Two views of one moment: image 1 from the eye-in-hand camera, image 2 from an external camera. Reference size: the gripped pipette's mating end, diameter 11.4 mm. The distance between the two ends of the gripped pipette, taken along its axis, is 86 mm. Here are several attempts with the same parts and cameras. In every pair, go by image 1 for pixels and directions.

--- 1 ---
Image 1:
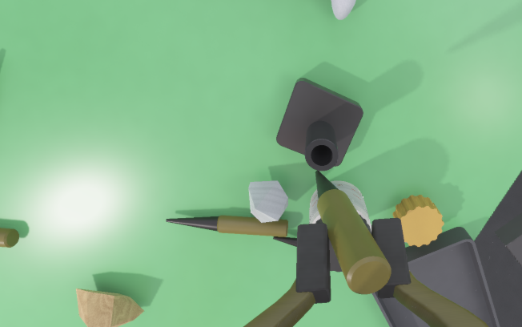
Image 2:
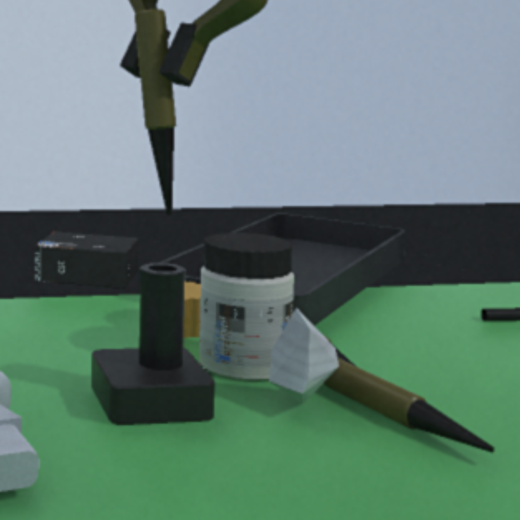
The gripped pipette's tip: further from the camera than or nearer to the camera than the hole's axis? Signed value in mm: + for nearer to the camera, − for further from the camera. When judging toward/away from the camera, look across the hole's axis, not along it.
-0.9
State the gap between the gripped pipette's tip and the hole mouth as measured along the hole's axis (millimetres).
22.7

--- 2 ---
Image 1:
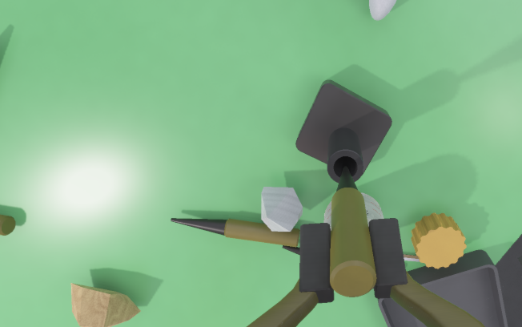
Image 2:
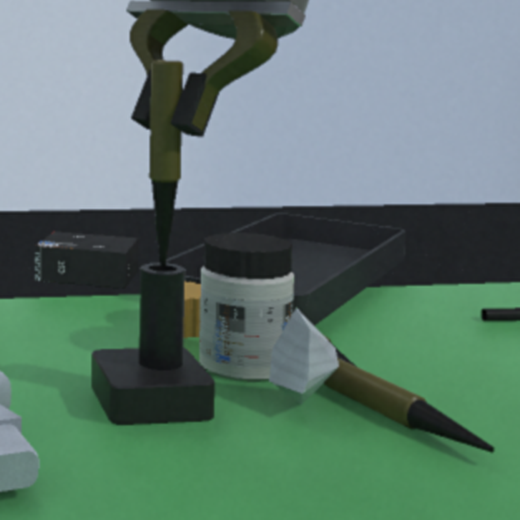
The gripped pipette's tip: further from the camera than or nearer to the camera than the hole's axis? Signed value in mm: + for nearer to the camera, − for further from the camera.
0.0
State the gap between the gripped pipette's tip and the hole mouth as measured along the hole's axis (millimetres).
1.1

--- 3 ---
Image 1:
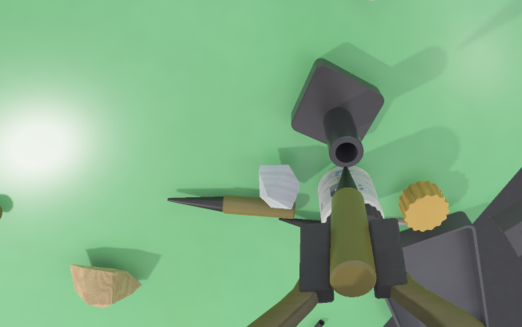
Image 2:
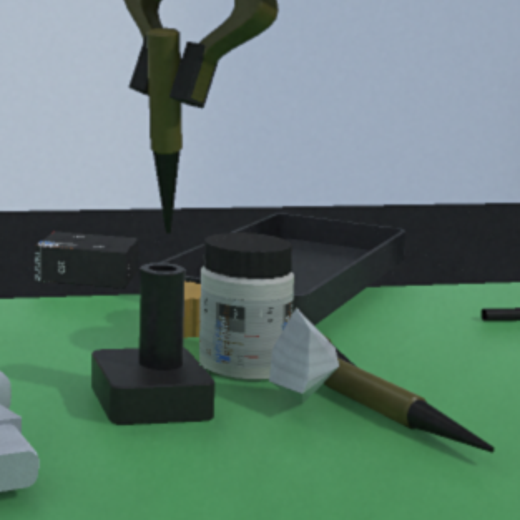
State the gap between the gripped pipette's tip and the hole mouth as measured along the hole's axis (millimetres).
15.4

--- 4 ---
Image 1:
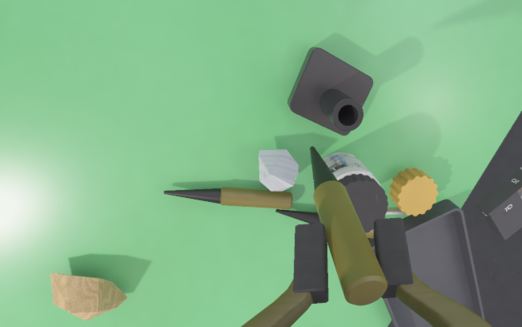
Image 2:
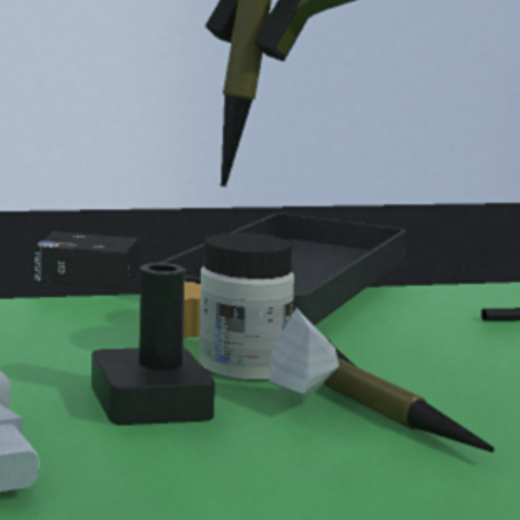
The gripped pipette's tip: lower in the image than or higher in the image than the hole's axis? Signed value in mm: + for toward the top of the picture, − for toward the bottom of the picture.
-5.9
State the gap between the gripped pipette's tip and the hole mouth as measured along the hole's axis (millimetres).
37.7

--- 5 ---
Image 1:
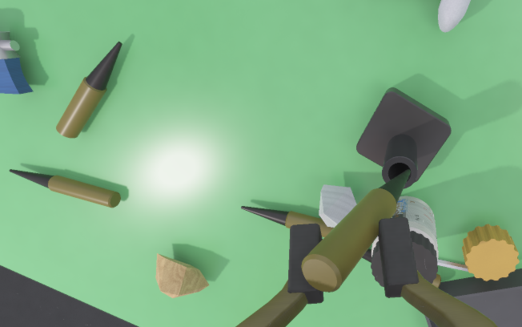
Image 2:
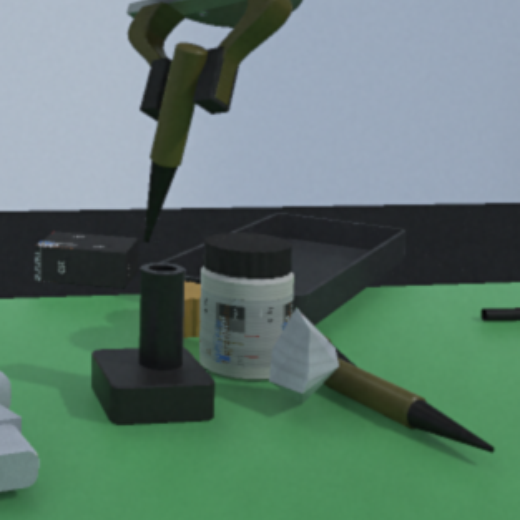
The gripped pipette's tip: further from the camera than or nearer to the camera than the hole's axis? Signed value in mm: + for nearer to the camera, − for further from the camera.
5.8
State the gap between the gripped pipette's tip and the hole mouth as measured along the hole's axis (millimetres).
11.2
